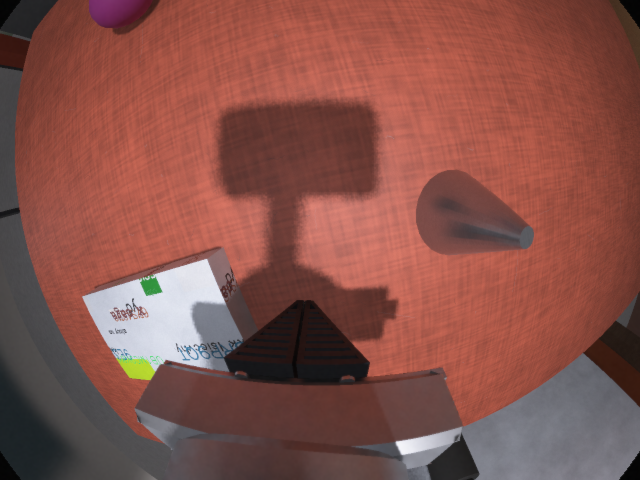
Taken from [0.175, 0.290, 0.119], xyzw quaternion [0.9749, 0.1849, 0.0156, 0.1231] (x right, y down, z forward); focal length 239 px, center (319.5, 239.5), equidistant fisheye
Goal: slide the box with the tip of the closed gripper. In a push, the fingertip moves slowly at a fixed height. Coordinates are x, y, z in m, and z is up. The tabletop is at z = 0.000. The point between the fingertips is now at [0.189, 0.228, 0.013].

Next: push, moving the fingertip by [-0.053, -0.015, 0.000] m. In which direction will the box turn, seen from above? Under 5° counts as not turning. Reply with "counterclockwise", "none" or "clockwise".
counterclockwise
